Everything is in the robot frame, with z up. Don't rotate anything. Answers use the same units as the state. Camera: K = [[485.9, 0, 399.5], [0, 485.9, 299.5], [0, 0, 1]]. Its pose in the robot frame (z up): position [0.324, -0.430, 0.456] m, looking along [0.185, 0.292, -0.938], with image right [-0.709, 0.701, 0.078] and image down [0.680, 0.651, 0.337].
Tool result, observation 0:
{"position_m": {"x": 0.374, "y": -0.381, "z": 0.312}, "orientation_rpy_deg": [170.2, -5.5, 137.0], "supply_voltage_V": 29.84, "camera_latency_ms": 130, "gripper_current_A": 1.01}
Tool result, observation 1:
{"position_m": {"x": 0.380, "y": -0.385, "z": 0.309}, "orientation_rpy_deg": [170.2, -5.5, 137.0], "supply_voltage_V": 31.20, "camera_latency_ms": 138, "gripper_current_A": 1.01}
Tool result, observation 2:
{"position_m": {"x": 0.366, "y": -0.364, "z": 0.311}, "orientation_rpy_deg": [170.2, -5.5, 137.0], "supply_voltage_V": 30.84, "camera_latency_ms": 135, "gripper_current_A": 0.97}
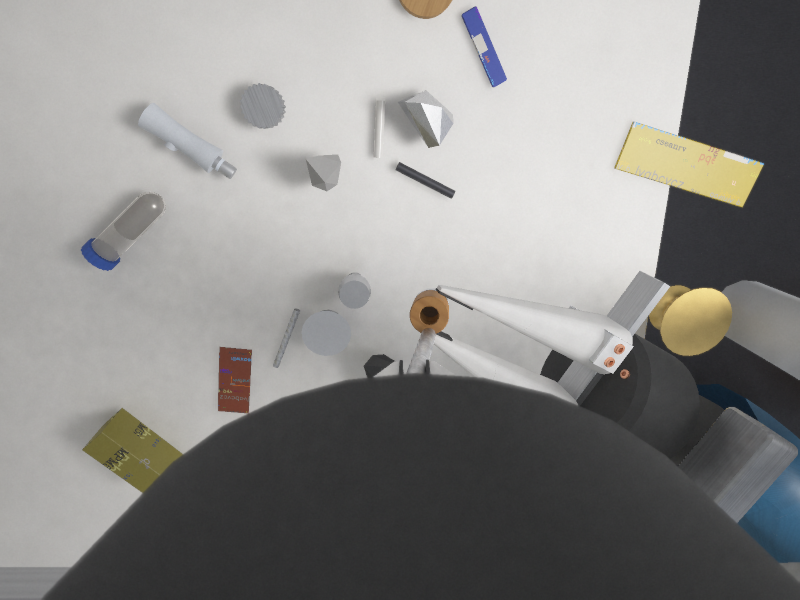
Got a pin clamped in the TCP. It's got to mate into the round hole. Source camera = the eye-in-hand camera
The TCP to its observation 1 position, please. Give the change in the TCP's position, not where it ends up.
{"x": 0.014, "y": -0.021, "z": -0.002}
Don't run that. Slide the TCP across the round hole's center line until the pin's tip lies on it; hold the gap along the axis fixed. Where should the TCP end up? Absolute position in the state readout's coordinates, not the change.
{"x": 0.360, "y": -0.369, "z": 0.310}
